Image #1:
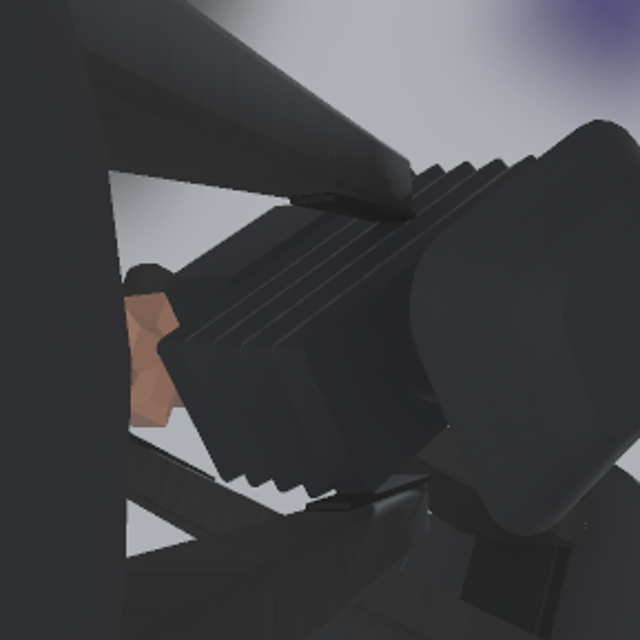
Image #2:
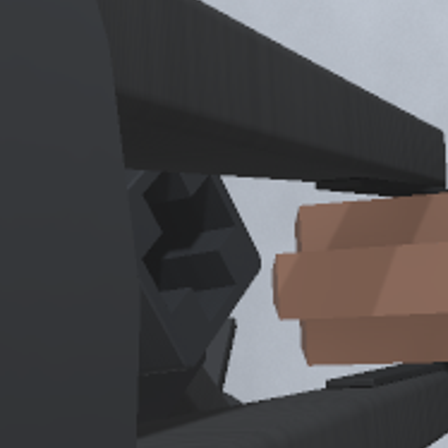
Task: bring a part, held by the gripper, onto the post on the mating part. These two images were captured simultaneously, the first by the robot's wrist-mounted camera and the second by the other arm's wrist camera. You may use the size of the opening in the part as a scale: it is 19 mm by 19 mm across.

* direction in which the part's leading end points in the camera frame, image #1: [-0.66, -0.01, 0.75]
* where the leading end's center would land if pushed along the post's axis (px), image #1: (188, 320)

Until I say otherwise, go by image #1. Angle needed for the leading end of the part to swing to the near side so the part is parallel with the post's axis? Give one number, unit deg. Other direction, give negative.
2

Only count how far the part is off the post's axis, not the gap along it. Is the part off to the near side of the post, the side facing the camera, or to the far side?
far

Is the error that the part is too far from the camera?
Yes

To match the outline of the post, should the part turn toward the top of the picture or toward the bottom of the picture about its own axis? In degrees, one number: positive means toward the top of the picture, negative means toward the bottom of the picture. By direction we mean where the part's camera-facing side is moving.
-34

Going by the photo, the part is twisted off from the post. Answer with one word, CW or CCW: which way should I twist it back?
CCW
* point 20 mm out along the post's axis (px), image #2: (166, 293)
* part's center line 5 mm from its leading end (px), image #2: (158, 247)
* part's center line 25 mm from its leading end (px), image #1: (374, 317)
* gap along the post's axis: 16 mm
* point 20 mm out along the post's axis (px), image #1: (260, 354)
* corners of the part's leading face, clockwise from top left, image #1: (158, 283), (280, 201), (344, 341), (231, 430)
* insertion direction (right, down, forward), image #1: [-0.69, 0.06, 0.72]
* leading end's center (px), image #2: (191, 241)
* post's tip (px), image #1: (175, 358)
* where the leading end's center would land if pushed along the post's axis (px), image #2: (303, 232)

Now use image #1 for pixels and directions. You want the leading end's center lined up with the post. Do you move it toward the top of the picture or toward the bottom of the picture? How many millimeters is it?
6 mm down

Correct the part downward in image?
Yes
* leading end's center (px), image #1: (256, 314)
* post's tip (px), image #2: (305, 285)

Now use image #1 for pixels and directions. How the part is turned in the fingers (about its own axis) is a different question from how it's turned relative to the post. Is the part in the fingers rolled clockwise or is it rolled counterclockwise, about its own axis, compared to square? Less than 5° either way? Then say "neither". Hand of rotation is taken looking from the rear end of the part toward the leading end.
counterclockwise

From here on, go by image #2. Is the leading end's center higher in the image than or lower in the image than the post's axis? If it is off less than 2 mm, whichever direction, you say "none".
higher

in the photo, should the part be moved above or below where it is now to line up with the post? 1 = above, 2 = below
2
